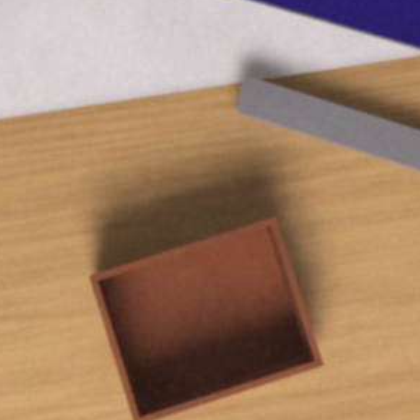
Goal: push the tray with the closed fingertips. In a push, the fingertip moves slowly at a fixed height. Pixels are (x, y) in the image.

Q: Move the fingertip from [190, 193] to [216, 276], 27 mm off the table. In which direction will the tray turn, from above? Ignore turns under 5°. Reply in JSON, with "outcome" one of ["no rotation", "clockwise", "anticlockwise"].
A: {"outcome": "clockwise"}
